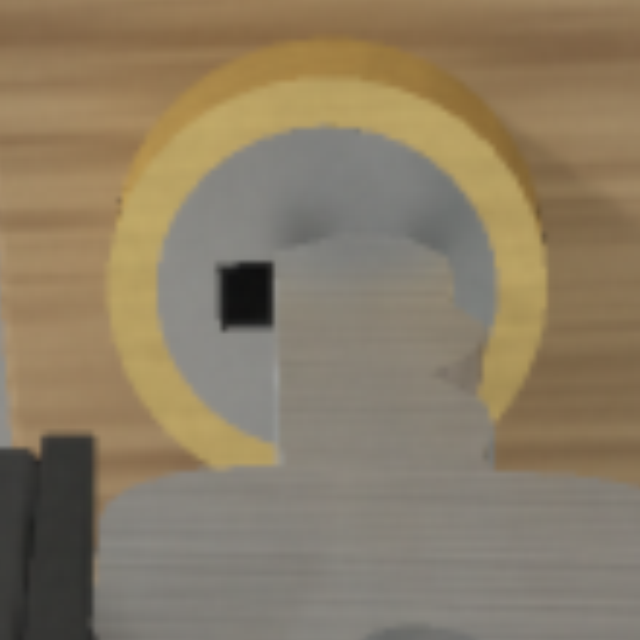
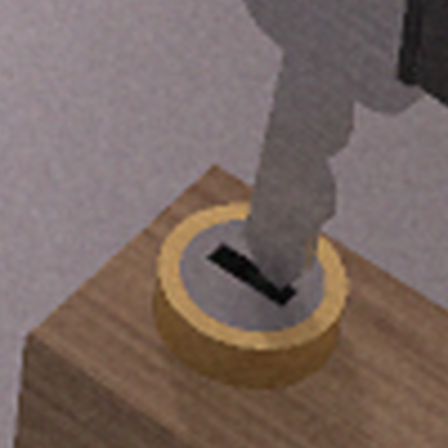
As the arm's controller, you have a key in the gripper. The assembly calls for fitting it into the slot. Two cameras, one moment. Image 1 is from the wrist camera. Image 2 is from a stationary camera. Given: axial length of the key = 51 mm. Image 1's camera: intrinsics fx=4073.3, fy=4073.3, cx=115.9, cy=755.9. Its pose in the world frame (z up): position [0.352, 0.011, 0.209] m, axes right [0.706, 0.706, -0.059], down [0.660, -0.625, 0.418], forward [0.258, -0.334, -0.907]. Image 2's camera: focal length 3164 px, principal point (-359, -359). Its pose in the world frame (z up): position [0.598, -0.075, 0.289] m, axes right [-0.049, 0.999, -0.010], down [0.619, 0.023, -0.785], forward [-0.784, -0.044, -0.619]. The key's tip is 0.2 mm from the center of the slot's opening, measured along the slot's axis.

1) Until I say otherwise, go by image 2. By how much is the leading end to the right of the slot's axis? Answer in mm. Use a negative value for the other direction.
2.4
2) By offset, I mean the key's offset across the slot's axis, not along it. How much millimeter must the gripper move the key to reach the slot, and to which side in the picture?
2.4 mm to the left
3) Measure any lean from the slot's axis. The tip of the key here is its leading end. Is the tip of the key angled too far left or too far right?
Too far left
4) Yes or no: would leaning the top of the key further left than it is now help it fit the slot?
yes
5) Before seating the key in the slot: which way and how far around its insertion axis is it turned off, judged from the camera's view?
clockwise 5°
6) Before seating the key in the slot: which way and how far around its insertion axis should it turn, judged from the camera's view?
counterclockwise 5°
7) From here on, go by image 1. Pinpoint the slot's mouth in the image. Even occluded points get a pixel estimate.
(326, 292)
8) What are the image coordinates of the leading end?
(372, 258)
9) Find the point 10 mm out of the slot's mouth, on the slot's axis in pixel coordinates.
(323, 371)
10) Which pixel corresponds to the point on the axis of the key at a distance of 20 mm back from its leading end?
(389, 417)
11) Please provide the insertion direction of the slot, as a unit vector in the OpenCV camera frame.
[0.06, -0.42, 0.91]
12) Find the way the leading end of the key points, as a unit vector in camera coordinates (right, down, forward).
[0.03, -0.40, 0.91]
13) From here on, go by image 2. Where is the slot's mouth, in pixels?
(252, 275)
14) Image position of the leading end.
(277, 276)
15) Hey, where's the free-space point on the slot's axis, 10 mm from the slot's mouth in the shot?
(263, 206)
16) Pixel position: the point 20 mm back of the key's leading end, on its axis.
(309, 138)
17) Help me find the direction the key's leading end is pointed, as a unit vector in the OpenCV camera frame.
[-0.02, 0.78, 0.63]
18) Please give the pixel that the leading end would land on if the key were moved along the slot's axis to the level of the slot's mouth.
(277, 277)
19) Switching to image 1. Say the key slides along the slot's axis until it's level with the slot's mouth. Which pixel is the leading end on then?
(372, 257)
